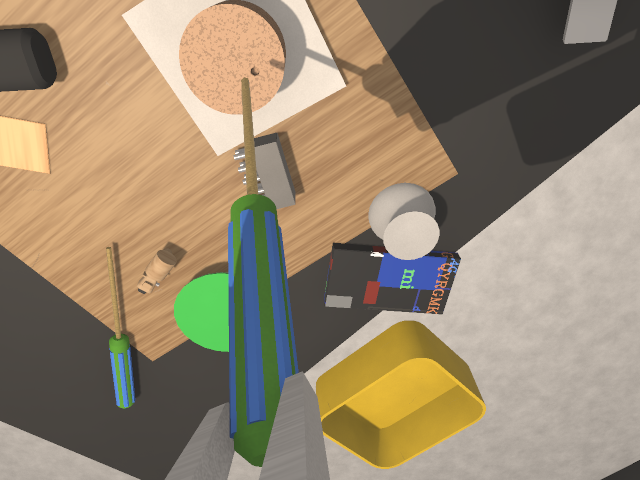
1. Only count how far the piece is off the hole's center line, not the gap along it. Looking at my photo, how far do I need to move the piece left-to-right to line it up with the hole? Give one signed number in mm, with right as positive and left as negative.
+1.6 mm
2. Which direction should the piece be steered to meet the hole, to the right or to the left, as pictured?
It should be steered to the right.
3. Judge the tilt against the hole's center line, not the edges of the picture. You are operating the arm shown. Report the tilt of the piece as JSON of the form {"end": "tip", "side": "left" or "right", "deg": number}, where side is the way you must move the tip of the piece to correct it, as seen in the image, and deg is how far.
{"end": "tip", "side": "right", "deg": 6}
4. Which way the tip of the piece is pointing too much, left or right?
It points too much to the left.
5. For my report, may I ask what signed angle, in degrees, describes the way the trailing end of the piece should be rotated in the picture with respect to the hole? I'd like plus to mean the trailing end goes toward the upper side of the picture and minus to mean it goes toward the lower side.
+16°
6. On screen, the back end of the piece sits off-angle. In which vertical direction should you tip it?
Up
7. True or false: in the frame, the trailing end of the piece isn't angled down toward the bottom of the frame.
False
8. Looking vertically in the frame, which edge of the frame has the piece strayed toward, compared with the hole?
The top edge
